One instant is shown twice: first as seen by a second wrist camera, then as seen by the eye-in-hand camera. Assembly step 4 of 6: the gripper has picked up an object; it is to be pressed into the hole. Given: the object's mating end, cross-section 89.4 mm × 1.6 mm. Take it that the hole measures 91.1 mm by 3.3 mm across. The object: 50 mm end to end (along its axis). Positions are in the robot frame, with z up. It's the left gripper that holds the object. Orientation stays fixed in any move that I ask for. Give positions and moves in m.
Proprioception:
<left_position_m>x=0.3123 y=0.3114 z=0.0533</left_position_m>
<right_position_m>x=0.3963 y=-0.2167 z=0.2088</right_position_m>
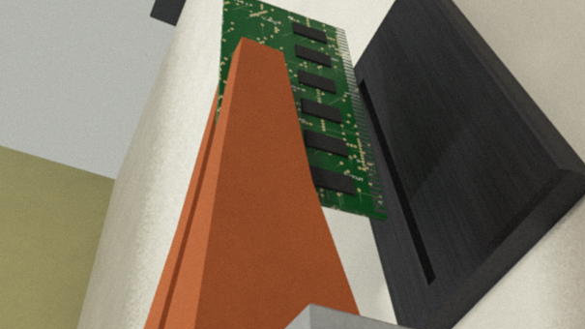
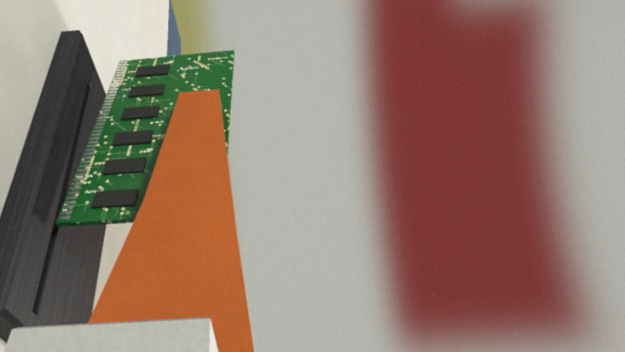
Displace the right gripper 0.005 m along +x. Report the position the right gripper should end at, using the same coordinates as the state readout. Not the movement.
x=0.4013 y=-0.2167 z=0.2088
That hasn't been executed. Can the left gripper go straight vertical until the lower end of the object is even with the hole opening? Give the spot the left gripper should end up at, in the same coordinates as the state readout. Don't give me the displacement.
x=0.3123 y=0.3114 z=0.0484
